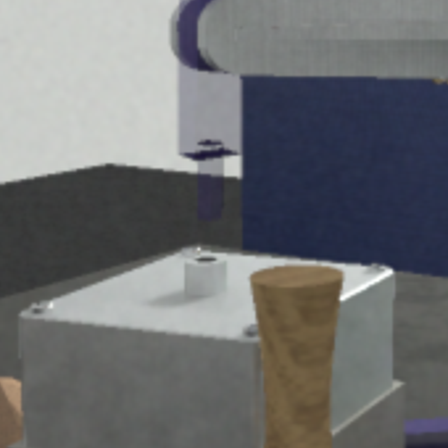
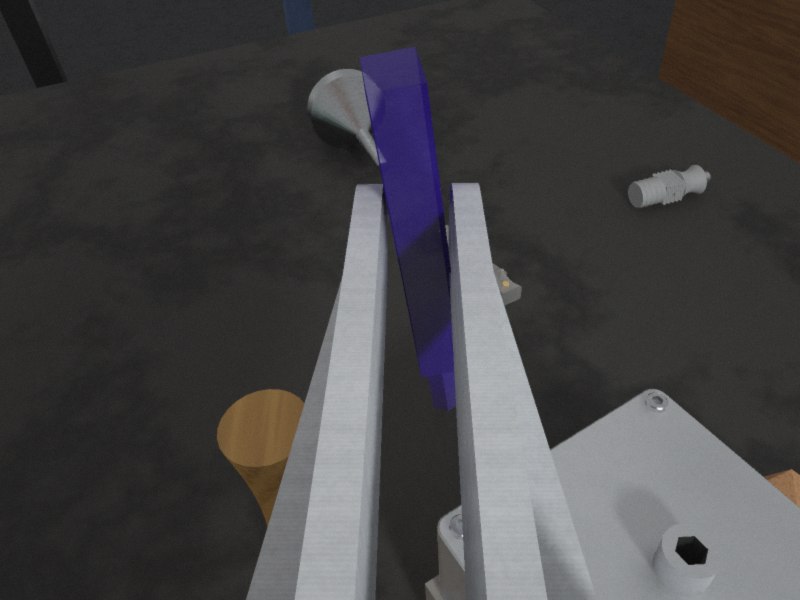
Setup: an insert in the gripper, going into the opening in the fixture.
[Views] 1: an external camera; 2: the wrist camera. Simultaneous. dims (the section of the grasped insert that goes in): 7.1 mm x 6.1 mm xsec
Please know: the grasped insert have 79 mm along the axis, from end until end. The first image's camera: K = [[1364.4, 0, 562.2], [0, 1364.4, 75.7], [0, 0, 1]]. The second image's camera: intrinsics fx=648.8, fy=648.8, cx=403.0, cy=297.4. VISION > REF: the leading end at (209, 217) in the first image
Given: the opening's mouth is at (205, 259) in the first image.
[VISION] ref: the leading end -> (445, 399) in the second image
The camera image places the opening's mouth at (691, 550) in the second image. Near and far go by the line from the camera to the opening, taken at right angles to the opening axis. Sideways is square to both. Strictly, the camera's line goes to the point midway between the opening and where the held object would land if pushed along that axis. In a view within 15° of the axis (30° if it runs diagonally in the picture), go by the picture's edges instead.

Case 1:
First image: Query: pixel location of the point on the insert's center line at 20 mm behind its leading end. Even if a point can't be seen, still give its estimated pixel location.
(210, 142)

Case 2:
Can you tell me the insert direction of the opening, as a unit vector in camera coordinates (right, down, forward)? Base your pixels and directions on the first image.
[-0.01, 1.00, 0.09]

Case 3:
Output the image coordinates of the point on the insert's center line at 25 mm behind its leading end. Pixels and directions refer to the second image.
(433, 322)

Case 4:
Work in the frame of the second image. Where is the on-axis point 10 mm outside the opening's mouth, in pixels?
(703, 529)

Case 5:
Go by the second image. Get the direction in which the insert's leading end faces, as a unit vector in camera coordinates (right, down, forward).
[0.15, 0.73, 0.67]

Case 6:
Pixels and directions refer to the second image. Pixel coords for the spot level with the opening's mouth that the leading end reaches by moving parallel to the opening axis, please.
(446, 458)

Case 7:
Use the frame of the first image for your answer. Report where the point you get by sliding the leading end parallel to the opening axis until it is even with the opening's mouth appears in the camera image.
(210, 310)

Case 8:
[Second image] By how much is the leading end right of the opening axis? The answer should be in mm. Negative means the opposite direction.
-59.4

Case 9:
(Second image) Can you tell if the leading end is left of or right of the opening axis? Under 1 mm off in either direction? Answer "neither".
left

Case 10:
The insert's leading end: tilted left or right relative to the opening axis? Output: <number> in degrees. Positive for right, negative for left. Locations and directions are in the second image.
5

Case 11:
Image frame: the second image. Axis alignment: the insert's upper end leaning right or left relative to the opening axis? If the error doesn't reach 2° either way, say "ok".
left

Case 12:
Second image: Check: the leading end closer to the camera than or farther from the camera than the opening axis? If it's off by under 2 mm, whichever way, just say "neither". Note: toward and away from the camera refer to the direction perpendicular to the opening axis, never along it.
farther

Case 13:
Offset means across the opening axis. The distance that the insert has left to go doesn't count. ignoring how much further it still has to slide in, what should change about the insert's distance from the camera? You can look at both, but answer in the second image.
make it closer

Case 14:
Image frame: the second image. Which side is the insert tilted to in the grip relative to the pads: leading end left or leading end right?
right
